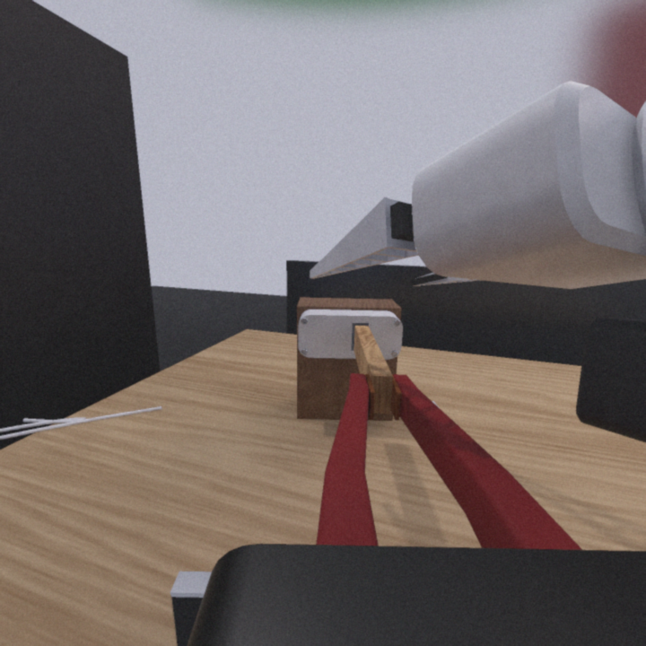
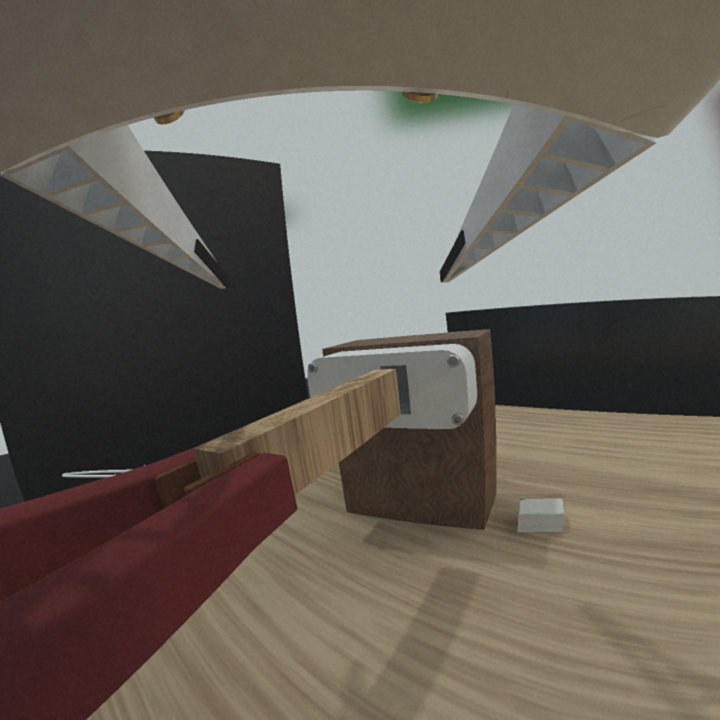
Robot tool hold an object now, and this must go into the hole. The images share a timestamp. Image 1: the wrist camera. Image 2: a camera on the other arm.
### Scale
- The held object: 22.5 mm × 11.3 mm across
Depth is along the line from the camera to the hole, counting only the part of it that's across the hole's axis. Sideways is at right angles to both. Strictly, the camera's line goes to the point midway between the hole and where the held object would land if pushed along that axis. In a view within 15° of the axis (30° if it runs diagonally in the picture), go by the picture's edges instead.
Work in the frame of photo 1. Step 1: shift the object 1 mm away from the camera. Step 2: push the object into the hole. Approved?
Yes. It's already straight, so go ahead.
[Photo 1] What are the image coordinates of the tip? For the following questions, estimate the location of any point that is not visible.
[361, 338]
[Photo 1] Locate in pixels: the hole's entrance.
[359, 337]
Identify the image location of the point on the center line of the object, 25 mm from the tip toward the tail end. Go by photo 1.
[364, 347]
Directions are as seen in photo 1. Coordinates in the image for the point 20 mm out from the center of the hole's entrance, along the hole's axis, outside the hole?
[362, 344]
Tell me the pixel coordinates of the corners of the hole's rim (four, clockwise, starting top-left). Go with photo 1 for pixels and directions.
[352, 322], [368, 323], [367, 351], [351, 350]
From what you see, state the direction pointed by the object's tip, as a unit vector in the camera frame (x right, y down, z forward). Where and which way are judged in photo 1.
[0.00, -0.25, 0.97]
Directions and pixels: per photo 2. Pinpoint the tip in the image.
[387, 392]
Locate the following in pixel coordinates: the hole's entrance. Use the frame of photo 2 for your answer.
[395, 390]
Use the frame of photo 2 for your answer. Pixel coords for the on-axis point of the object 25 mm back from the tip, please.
[363, 406]
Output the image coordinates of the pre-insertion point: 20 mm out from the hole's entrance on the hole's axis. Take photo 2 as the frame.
[378, 400]
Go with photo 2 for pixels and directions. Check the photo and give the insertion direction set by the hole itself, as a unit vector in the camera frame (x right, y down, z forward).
[0.47, -0.17, 0.87]
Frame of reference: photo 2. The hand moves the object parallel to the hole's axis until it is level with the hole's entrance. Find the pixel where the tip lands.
[395, 387]
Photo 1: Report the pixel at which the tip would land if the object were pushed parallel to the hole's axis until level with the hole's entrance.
[360, 335]
